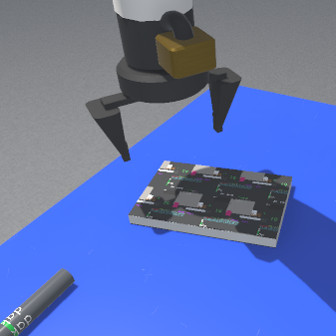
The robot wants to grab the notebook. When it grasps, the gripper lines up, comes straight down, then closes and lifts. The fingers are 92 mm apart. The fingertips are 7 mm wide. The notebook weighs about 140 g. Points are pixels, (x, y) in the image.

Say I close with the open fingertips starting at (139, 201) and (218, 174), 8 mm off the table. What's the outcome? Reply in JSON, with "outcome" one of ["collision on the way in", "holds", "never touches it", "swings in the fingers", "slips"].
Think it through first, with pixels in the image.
Way in: a finger hits the notebook at (139, 201).
Answer: {"outcome": "collision on the way in"}
